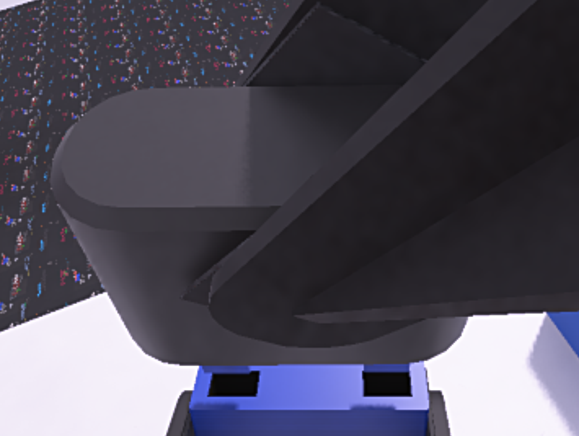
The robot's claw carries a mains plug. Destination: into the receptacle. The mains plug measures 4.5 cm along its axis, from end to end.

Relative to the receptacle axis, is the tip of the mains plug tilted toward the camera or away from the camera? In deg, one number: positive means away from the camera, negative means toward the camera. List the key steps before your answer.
Tip at (307, 360)
30 mm back along its center line: (289, 238)
If it were straight, that would be at (298, 183)
The difference has a component of 44.8 px toward the camera
At about 5.31 px/mm, that's 44.8 / 5.31 = 8.4 mm
Its rear end leans asin(8.4 / 30) = 16° that way, so its tip points away from the camera
Final answer: 16
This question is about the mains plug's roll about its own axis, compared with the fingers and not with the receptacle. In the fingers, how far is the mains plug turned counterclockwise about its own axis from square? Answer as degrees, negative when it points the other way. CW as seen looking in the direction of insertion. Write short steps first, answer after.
Across its tip, its midline runs from (206, 361) to (408, 359)
Square in the fingers, that would run from (206, 361) to (408, 359)
So it's rolled about 0°
Final answer: 0
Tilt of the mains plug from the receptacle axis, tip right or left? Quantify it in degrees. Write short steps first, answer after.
Tip at (307, 360)
30 mm back along its center line: (289, 238)
If it were straight, that would be at (298, 183)
The difference has a component of 10.7 px left
At about 8.95 px/mm, that's 10.7 / 8.95 = 1.2 mm
Its rear end leans asin(1.2 / 30) = 2° that way, so its tip points right
Final answer: Right, 2°
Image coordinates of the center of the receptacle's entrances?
(310, 383)
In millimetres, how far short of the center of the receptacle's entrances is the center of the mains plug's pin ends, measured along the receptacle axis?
4.8 mm
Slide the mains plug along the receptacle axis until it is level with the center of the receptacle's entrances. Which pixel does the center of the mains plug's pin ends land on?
(308, 383)
